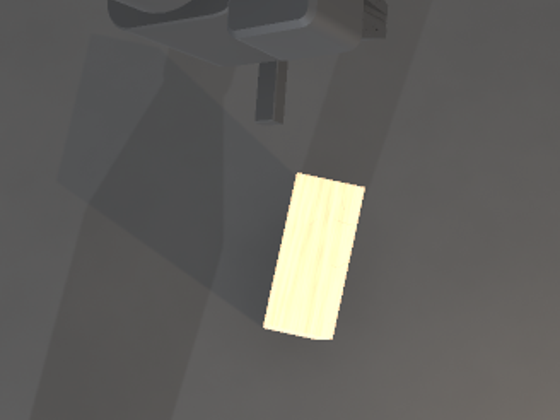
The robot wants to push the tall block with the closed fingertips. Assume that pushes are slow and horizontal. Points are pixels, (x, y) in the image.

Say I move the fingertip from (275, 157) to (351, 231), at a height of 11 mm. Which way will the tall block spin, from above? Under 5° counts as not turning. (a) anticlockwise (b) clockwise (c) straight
b
